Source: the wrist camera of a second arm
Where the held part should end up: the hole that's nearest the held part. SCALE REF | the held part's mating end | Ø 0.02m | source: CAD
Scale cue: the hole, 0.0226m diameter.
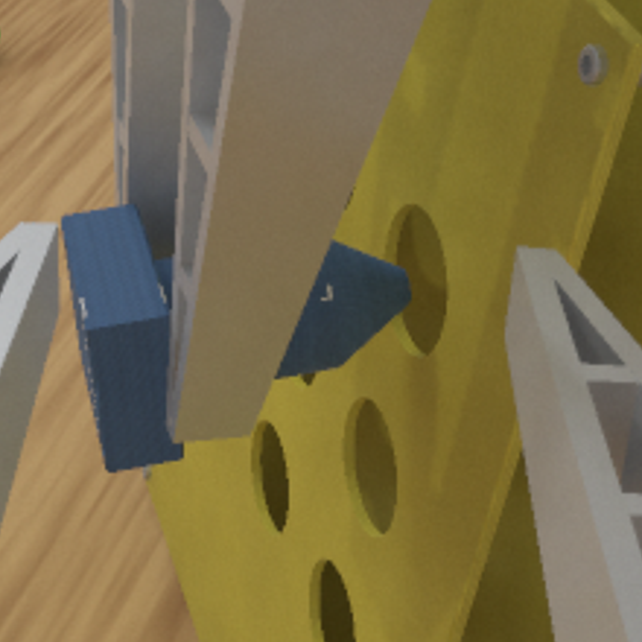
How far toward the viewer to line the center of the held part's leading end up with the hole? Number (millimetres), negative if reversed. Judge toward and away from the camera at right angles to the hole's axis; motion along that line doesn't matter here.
-0.4
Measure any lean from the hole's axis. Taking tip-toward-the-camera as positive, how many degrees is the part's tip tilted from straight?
9 degrees
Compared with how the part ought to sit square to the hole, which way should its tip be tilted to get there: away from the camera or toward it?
Away from the camera
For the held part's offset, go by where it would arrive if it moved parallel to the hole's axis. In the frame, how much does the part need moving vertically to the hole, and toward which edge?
0.8 mm, toward the top edge
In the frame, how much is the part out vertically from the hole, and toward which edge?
0.8 mm, toward the bottom edge
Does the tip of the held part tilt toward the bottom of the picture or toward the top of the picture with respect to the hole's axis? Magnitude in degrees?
up, 6°
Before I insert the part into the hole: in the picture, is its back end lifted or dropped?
Dropped
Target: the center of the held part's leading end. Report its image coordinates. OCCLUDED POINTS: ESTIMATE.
[405, 286]
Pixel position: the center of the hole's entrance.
[414, 280]
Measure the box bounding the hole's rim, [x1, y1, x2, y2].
[383, 203, 447, 357]
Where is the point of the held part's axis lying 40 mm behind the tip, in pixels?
[135, 334]
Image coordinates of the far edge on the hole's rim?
[384, 282]
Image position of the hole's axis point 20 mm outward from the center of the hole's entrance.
[284, 289]
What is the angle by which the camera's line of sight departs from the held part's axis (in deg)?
76°
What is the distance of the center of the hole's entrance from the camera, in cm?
22.7 cm
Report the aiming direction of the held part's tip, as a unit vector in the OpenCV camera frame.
[0.98, -0.17, 0.10]
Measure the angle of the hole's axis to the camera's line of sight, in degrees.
66°
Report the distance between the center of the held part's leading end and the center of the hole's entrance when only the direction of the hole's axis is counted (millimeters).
1.6 mm
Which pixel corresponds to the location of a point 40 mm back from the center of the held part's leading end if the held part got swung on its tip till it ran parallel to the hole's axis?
[139, 304]
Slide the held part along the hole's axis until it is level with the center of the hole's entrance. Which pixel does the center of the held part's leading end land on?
[415, 285]
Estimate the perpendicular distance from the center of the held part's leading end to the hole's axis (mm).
0.8 mm
